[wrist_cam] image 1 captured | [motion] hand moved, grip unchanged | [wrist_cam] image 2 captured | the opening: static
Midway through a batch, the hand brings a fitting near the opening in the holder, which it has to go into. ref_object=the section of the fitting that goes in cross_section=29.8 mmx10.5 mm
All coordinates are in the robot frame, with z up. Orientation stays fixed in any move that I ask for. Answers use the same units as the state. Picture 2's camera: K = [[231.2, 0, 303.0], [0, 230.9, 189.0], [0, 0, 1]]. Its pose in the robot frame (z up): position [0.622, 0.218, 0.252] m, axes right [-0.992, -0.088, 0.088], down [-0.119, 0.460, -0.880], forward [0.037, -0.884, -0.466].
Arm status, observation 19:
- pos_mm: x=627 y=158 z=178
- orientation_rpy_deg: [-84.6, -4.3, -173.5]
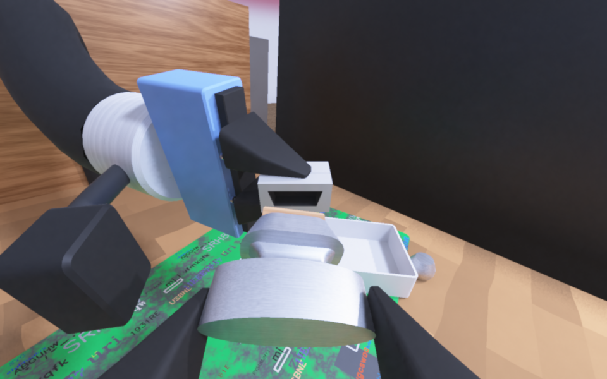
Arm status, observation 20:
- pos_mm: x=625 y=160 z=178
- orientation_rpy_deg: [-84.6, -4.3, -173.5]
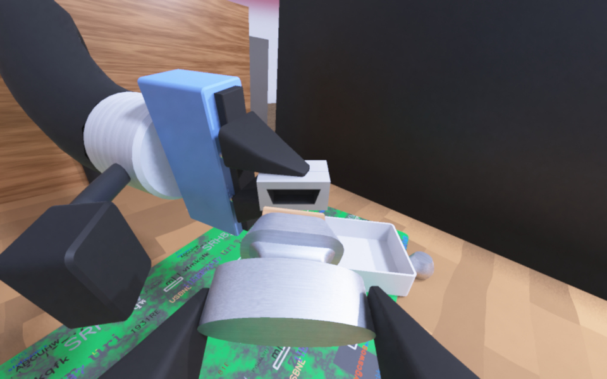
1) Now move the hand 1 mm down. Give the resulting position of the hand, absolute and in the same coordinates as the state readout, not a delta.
x=625 y=160 z=177

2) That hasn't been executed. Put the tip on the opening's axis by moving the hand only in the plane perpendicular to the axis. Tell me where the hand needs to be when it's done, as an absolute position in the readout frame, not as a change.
x=625 y=159 z=174

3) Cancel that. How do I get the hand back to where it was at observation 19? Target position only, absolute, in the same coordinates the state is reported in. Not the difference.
x=627 y=158 z=178
